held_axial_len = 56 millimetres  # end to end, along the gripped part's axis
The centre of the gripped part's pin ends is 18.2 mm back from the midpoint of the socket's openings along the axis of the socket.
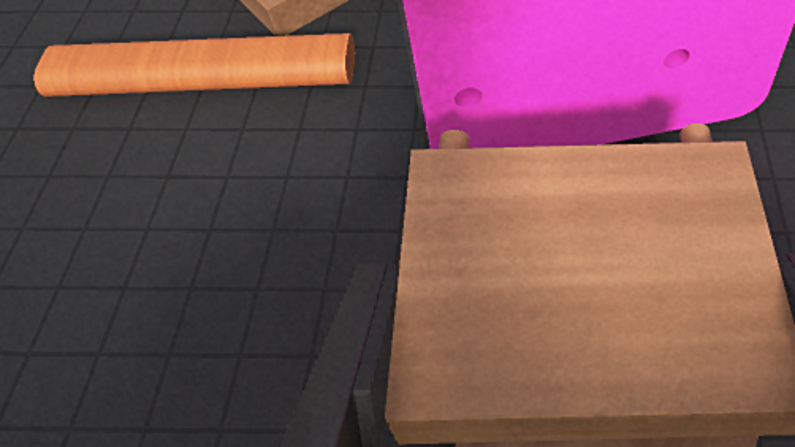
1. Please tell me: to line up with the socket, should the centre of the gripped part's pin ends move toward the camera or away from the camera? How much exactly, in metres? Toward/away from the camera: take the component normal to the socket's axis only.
away, 0.0058 m
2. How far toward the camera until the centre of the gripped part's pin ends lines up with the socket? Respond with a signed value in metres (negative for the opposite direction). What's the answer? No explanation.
-0.0058
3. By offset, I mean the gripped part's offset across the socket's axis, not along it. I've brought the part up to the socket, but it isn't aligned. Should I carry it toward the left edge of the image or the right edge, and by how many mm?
The right edge, 4.0 mm
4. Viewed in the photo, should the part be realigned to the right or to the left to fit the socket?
Right
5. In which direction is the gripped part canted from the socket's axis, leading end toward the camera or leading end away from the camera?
away
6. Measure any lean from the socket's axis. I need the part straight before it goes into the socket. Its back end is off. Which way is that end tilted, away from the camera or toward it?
Toward the camera.
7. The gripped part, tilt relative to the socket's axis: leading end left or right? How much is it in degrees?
right, 12°
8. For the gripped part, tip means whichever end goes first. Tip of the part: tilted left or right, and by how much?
Right by 12°
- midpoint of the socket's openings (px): (574, 77)
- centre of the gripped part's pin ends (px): (574, 133)
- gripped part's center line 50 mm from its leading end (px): (594, 388)
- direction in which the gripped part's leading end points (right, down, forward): [-0.02, -0.76, 0.65]
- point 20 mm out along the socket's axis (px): (601, 149)
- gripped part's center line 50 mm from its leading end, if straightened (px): (661, 380)
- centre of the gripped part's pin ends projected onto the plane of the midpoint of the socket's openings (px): (551, 68)
